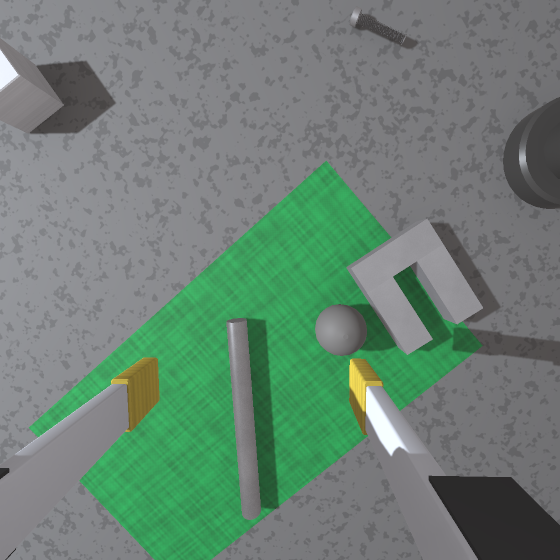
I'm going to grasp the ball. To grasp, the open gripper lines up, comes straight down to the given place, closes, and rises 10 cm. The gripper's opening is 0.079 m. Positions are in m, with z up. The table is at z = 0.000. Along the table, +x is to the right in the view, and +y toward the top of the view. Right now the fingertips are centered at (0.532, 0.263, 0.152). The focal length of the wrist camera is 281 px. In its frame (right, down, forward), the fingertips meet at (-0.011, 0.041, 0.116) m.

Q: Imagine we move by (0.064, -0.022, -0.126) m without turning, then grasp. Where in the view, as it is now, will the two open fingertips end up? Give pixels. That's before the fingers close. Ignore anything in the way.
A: (299, 341) and (392, 341)

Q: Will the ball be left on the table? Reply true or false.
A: false

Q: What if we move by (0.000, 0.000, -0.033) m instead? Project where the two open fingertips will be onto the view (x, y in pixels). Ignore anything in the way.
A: (187, 352) and (335, 353)

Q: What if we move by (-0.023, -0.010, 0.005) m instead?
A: (98, 406) and (292, 408)

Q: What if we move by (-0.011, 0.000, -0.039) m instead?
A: (172, 348) and (314, 349)

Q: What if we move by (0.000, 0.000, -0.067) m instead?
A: (206, 334) and (326, 335)

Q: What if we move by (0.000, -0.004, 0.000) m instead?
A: (159, 387) and (349, 389)

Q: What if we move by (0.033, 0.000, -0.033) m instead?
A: (248, 352) and (398, 353)

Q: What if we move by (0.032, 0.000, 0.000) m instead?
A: (235, 380) and (428, 381)
